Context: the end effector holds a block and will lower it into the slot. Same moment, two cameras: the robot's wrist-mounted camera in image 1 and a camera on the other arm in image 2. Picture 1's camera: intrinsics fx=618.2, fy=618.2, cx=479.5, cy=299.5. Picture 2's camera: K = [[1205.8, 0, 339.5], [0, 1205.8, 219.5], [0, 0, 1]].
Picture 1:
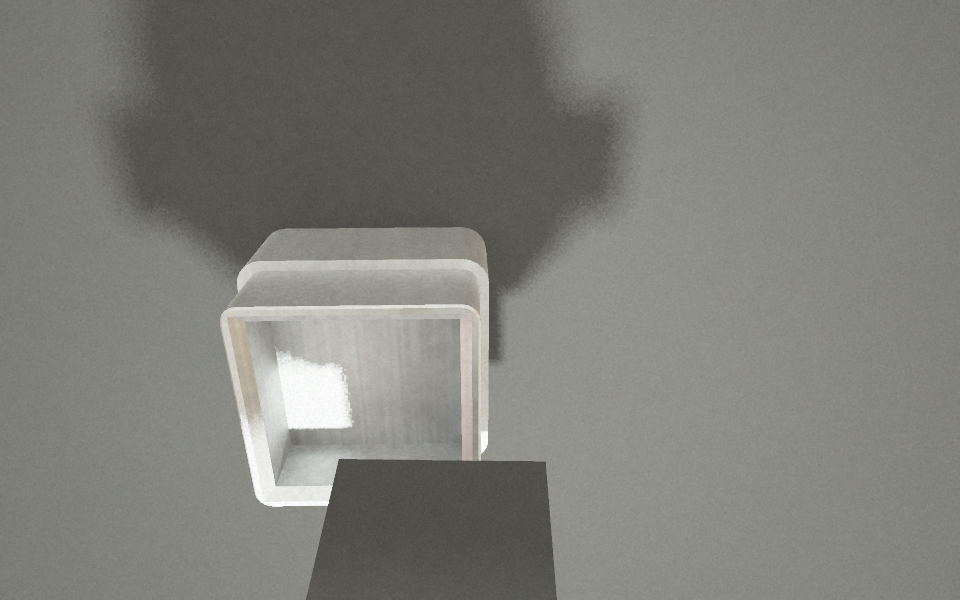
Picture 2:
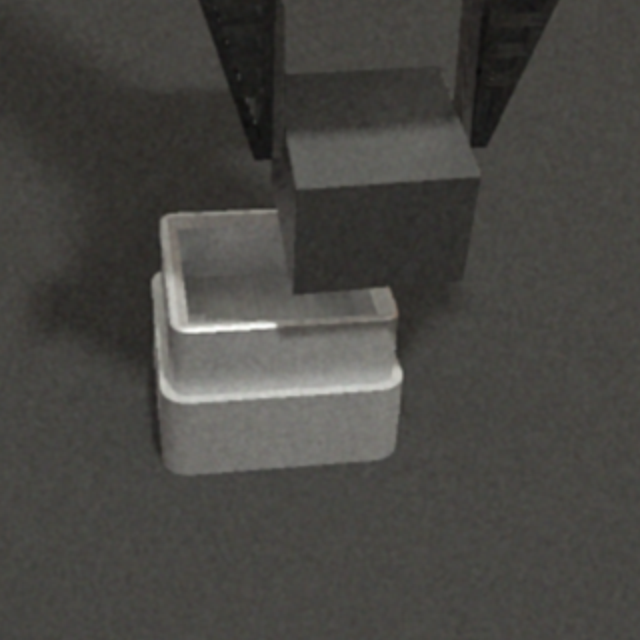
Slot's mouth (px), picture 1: (360, 414)
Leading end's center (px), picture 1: (445, 516)
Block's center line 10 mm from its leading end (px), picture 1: (441, 574)
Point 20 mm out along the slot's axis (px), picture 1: (340, 494)
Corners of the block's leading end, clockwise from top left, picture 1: (339, 457), (545, 460), (534, 566), (363, 563)
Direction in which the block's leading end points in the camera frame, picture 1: [0.01, -0.63, 0.78]
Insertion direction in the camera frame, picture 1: [-0.03, -0.44, 0.90]
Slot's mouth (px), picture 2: (273, 262)
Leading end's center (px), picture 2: (363, 229)
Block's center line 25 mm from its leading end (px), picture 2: (372, 127)
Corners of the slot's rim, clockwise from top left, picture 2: (176, 220), (345, 213), (379, 308), (189, 319)
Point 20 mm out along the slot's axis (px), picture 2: (276, 175)
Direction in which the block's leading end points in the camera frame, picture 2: [-0.05, 0.73, 0.68]
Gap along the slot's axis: 13.7 mm
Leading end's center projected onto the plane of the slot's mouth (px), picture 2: (358, 289)
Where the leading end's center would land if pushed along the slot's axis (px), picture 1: (447, 462)

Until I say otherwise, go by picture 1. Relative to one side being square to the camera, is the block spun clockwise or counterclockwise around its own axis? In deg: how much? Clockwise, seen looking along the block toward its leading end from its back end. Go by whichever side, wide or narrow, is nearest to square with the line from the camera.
Counterclockwise, 4.0°

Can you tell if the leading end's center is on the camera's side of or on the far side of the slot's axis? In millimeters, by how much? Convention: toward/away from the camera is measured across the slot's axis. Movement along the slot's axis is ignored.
Far side, 8.7 mm

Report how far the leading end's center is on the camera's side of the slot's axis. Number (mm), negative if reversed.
-8.7

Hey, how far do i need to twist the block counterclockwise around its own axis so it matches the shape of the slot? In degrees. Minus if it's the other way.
0.0

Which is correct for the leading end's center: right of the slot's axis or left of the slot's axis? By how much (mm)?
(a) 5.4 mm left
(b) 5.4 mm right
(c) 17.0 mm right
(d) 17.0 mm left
c

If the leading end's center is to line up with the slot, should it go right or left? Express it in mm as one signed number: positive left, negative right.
+17.0

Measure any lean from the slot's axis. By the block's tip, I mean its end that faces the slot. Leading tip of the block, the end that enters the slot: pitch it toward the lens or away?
Away
